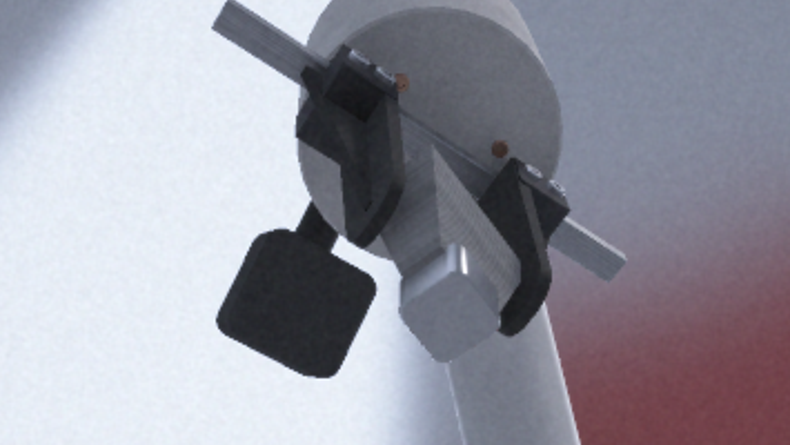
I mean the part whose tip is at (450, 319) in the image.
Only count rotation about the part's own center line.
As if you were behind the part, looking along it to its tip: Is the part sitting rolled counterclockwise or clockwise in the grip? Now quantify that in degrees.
counterclockwise, 19 deg
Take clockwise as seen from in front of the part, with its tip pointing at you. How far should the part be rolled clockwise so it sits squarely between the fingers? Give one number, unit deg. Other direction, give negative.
-19
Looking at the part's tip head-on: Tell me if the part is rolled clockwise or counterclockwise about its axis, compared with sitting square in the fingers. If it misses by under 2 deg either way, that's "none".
clockwise
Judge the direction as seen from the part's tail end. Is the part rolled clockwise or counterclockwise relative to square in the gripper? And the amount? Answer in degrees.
counterclockwise, 19 deg
